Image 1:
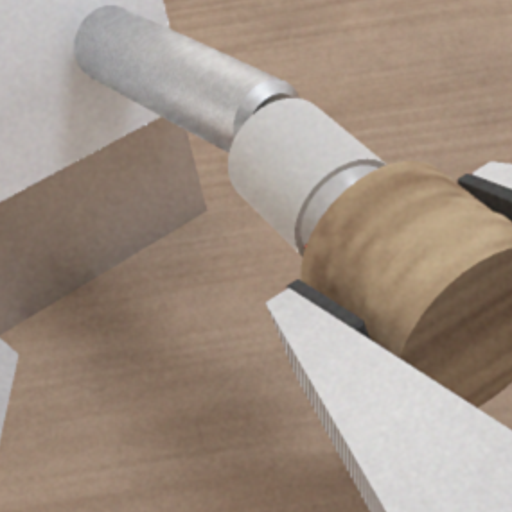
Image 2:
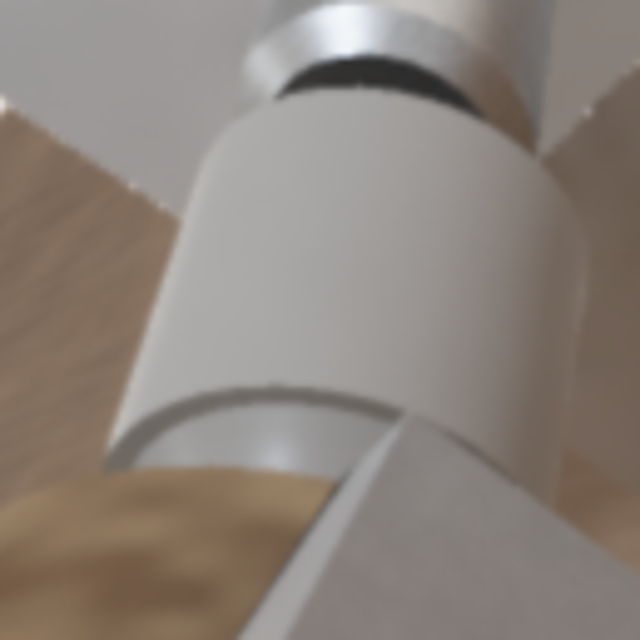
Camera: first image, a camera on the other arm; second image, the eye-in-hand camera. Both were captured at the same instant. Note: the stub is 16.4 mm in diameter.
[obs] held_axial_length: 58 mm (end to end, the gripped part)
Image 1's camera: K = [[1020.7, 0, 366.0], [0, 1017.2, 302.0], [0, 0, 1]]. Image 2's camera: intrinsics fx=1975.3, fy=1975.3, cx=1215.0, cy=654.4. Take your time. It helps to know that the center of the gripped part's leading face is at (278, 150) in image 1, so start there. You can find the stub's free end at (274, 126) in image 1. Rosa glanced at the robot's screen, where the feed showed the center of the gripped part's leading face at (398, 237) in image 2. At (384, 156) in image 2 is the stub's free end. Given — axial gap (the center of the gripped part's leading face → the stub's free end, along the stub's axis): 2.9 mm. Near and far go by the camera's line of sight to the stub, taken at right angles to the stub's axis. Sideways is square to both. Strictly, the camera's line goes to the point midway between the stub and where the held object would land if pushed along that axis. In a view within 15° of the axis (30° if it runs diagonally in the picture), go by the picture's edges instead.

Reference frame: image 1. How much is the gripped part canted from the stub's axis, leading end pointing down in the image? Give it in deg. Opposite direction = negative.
-10

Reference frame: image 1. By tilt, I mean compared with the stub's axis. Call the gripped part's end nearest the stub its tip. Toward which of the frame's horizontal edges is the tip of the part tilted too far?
Toward the top edge

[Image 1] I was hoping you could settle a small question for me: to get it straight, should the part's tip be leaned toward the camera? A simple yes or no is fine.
Yes

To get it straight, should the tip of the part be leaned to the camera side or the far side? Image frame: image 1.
Lean it 4° to the camera side.
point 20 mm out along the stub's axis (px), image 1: (350, 164)
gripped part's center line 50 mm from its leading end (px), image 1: (448, 306)
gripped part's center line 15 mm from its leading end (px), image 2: (354, 424)
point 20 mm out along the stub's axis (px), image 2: (338, 349)
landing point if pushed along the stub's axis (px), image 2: (403, 211)
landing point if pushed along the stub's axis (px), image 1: (268, 145)

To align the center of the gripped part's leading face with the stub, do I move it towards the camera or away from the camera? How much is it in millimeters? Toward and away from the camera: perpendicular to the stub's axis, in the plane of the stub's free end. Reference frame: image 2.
towards, 3 mm

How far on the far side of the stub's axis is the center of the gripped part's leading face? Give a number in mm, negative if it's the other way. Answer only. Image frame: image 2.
3
